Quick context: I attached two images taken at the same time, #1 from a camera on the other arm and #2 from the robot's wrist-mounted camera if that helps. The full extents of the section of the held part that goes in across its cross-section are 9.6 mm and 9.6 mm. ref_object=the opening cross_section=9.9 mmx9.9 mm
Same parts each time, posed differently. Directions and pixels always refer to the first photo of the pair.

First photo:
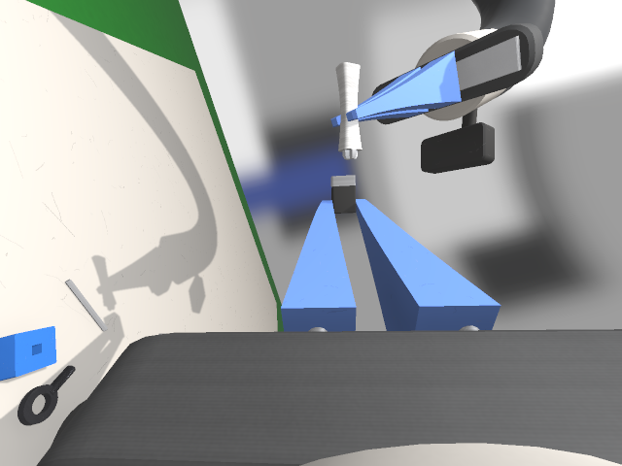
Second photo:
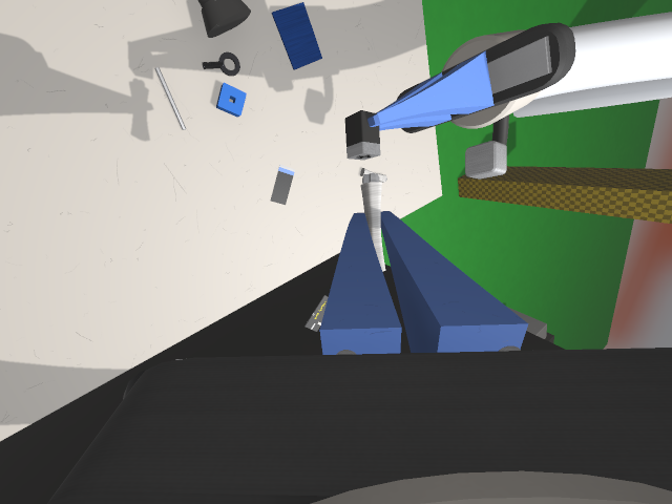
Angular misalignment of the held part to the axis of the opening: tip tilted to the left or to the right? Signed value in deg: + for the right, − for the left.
0
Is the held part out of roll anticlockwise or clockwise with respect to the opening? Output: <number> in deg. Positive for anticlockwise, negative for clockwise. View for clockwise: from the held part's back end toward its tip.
28
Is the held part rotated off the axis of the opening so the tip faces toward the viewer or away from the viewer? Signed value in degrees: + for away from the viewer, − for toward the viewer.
0
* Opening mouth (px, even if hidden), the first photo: (342, 176)

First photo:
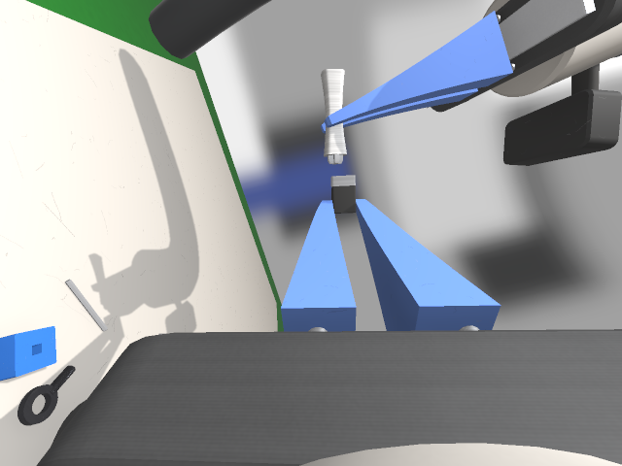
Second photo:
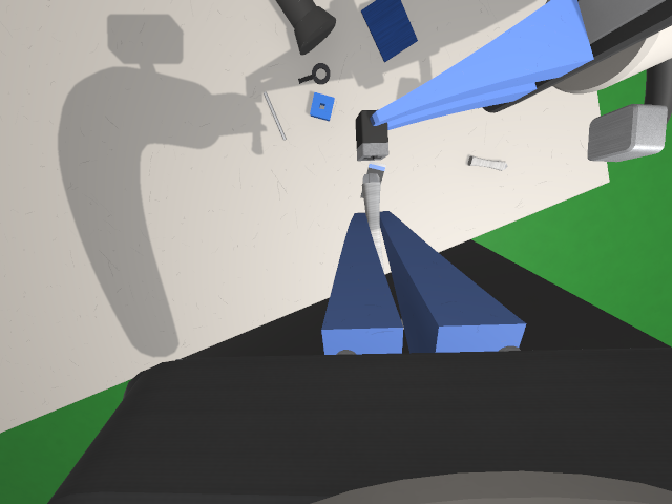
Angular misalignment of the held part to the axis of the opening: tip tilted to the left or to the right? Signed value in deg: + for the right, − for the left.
0
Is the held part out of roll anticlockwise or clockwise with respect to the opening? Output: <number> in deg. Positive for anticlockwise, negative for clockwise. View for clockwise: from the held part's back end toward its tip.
11
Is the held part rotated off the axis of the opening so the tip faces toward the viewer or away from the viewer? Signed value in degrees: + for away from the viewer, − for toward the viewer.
0
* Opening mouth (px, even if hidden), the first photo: (342, 176)

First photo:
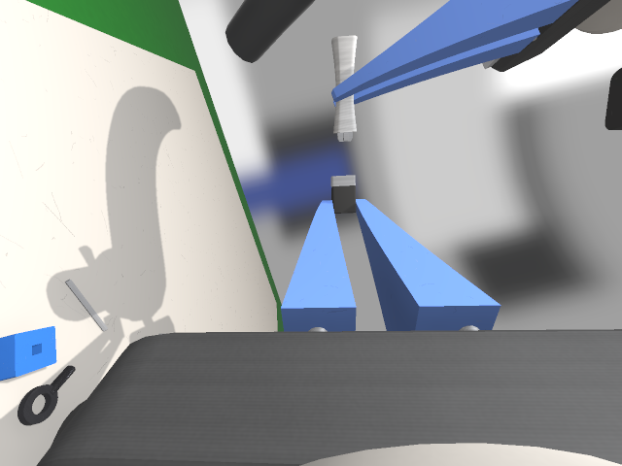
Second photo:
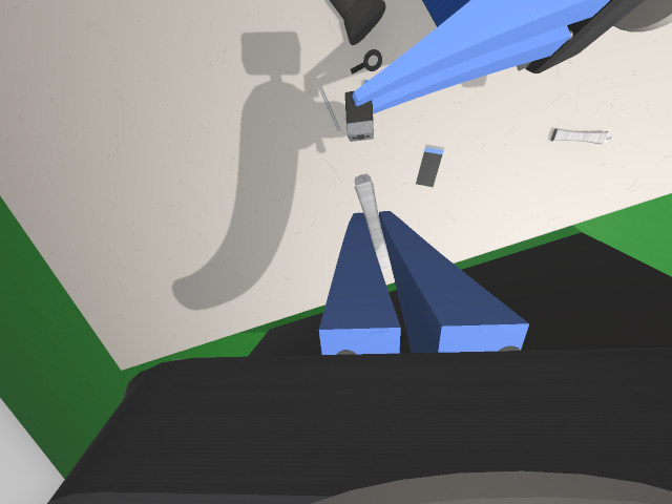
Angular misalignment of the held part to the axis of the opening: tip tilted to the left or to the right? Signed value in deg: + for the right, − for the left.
-1
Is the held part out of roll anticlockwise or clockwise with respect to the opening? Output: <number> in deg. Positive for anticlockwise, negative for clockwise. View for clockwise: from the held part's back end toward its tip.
4
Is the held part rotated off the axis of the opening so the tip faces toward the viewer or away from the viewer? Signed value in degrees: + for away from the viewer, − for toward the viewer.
12
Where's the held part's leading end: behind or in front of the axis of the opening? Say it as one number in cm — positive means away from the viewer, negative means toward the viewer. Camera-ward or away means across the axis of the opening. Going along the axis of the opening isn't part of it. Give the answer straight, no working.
0.08
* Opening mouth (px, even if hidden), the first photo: (342, 176)

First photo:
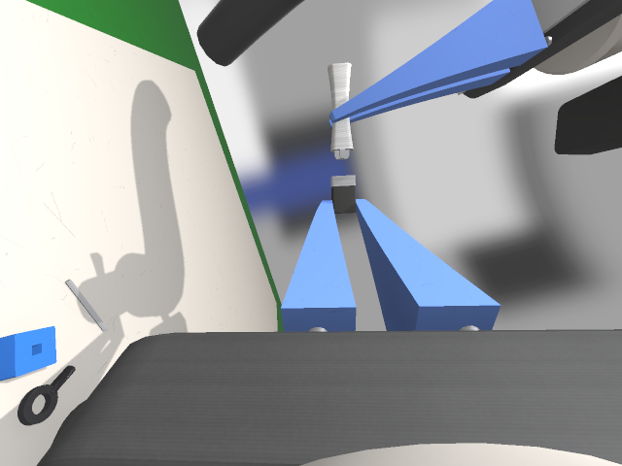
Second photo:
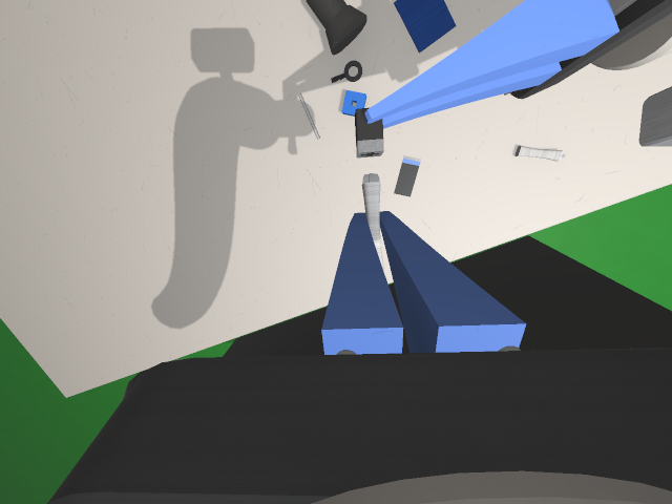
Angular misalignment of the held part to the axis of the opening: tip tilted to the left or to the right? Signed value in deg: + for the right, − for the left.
0
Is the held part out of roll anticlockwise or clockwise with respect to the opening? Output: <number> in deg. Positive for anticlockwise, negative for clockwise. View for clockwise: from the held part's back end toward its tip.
0
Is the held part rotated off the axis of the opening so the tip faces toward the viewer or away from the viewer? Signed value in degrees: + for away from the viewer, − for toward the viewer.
0
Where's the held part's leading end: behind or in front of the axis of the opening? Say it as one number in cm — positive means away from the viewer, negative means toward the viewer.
0.00
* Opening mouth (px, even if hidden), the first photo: (342, 176)
